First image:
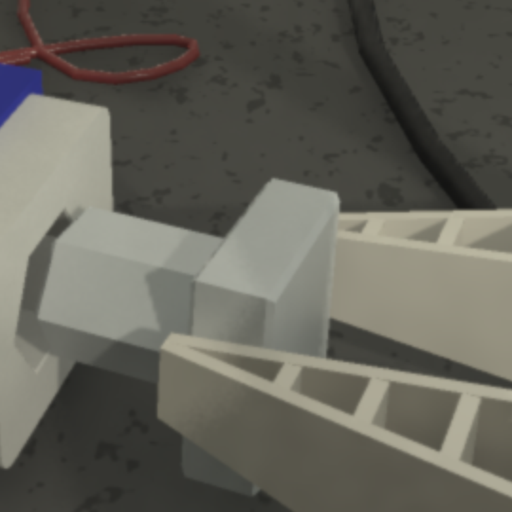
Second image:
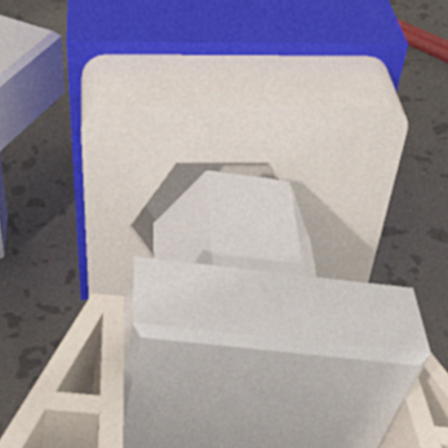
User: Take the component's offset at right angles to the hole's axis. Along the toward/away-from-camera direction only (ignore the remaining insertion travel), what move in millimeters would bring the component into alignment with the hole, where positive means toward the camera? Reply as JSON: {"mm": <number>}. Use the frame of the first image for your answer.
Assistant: {"mm": 0.7}
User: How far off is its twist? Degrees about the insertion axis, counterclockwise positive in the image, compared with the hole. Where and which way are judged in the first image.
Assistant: -7
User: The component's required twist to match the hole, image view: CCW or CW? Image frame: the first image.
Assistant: CCW
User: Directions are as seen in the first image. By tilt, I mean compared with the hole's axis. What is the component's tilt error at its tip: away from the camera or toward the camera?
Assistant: The tip is off by 2° away from the camera.
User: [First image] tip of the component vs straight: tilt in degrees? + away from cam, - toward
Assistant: +2°
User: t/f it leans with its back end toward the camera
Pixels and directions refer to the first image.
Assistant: true
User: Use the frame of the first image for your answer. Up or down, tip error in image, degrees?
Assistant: Up 2°
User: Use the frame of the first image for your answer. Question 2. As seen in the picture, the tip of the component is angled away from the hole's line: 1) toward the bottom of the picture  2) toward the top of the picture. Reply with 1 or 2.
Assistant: 2
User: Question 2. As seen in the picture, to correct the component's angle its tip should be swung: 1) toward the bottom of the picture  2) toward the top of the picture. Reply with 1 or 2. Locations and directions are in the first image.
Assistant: 1
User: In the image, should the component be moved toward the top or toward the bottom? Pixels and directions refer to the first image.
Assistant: Bottom
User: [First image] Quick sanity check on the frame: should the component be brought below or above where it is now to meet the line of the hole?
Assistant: Below
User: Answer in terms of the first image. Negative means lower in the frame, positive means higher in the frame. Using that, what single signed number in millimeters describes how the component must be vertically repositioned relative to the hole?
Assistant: -2.3 mm
